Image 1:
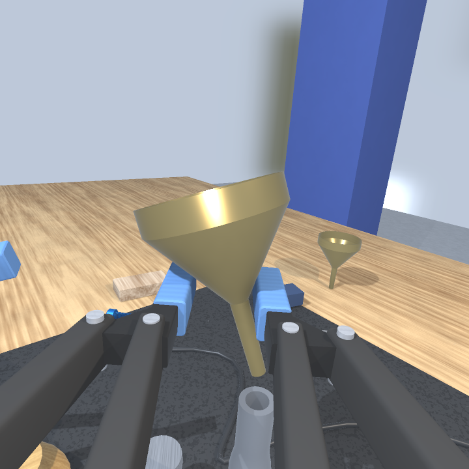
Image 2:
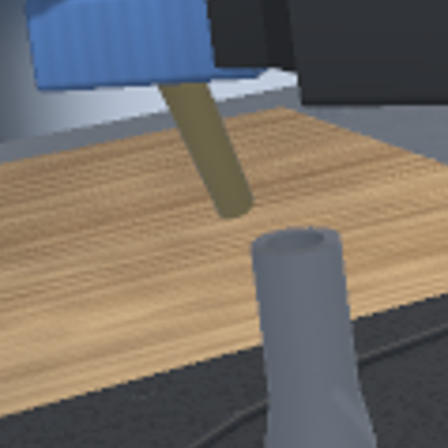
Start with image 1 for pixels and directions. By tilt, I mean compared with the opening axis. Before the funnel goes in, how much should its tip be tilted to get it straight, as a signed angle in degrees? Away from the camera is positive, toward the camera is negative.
+6°

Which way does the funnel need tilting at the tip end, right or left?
Left

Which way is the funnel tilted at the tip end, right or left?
Right

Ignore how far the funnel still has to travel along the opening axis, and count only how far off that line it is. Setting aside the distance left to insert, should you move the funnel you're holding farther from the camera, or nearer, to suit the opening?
Nearer

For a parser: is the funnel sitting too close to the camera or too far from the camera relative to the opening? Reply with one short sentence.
It is too far from the camera.

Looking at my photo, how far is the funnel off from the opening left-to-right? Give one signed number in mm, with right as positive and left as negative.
-0.8 mm
